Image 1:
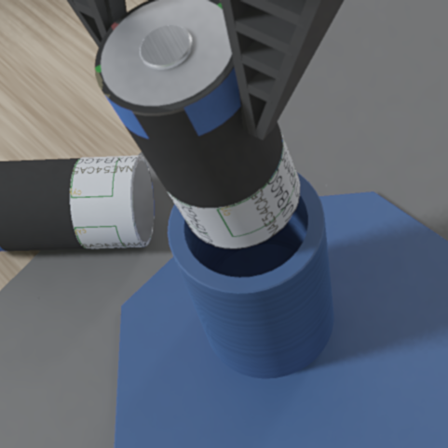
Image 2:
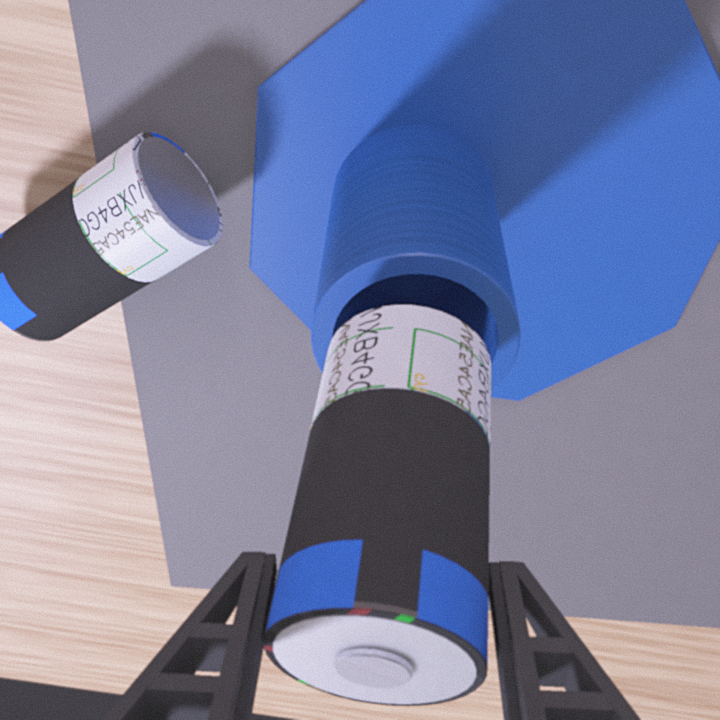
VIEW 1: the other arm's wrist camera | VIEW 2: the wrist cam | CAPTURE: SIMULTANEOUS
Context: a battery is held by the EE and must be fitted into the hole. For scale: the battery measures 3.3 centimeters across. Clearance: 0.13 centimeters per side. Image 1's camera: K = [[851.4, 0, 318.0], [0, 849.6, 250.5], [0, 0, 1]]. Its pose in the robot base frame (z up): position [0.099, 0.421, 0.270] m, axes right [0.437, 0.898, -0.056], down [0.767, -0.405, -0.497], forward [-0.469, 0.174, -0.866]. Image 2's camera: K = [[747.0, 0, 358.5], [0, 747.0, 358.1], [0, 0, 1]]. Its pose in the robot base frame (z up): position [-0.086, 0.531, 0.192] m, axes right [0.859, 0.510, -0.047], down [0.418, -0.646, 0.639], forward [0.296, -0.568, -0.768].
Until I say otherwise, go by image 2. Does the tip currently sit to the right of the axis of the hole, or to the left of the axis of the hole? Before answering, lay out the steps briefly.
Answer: Tip at (408, 365), hole at (414, 343)
Gap along the axis ≈ 9.8 mm
Pushed straight in, it lands at (408, 335)
Its miss has a component of 6.4 px to the left
Scale that way ≈ 4.7 px/mm
Offset = 6.4 / 4.7 = 1.4 mm
Final answer: Left
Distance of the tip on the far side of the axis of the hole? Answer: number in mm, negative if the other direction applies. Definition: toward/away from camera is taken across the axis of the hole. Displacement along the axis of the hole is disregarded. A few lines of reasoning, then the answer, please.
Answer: Image 2: tip at (408, 365), hole at (414, 343)
Image 1: tip at (241, 195), hole at (245, 222)
Let g be the gap along the axis, d the offset away from image 2's camera, and s the offset to the right in image 2
s ≈ -1.4 mm
In image 2 it looks 4.4 mm out along the axis: 0.62 g + 0.78 d + 0.01 s = 4.4
In image 1 it looks 7.5 mm out along the axis: 0.54 g - 0.6 d - 0.59 s = 7.5
Solving: g = 9.9 mm, d = -2.2 mm
Final answer: -2.2
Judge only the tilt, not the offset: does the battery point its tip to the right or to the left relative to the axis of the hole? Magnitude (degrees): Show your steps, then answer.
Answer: Tip at (408, 365)
50 mm back along its center line: (381, 594)
If it were straight, that would be at (409, 578)
The difference has a component of 29.0 px to the left
At about 6.52 px/mm, that's 29.0 / 6.52 = 4.4 mm
Its tail end leans asin(4.4 / 50) = 5° that way, so its tip points to the right
Final answer: Right, 5 degrees
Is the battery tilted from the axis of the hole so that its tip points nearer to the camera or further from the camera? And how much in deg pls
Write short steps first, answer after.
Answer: If it were straight, the battery would be seen about 40° from end-on
It's seen about 46° from end-on
Its tail end leans 46 - 40 = 6° further from the camera, so its tip points nearer to the camera
Final answer: Nearer, 6 degrees
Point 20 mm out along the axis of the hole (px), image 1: (236, 182)
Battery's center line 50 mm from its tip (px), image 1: (183, 81)
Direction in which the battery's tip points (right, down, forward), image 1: [0.18, 0.46, 0.87]
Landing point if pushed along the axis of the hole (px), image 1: (246, 214)
